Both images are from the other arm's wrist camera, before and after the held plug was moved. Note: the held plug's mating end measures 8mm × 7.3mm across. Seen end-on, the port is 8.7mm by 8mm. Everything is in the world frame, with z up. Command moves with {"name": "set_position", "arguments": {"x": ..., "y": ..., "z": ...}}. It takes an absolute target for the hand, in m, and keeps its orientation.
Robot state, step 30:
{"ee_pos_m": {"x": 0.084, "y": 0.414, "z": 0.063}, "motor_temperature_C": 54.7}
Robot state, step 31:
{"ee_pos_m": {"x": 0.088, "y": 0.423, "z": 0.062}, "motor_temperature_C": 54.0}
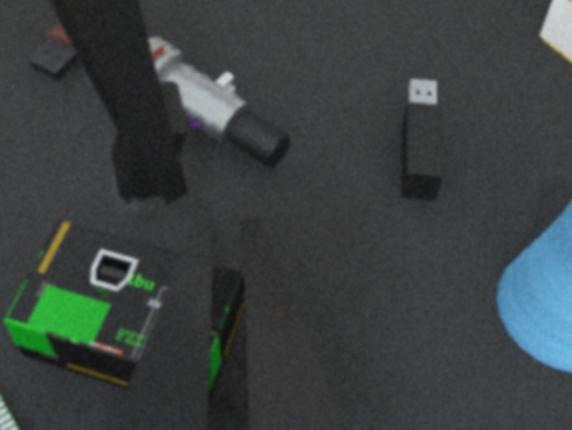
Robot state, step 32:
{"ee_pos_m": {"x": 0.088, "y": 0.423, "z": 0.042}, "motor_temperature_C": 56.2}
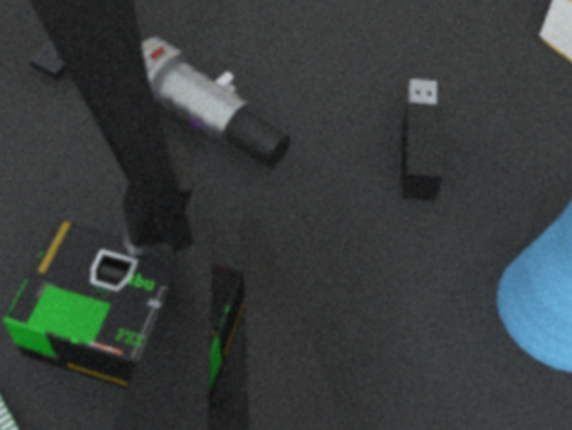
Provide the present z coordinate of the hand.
0.042

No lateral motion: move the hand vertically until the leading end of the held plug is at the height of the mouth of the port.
{"name": "set_position", "arguments": {"x": 0.088, "y": 0.423, "z": 0.040}}
